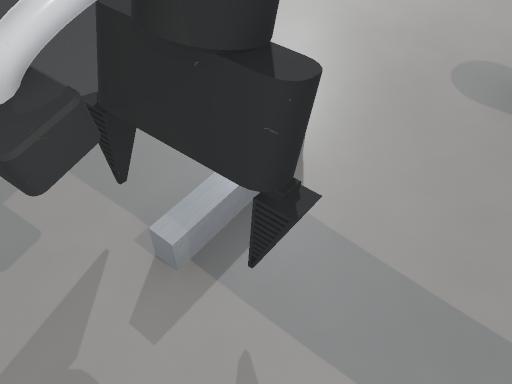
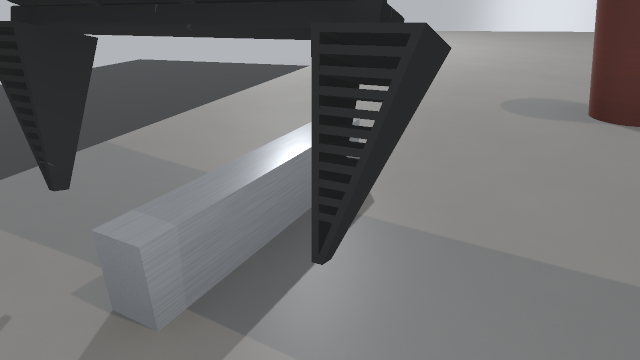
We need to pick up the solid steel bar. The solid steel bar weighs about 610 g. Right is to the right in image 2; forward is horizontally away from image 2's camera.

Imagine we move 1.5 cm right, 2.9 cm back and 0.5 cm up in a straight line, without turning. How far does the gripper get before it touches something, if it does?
All the way
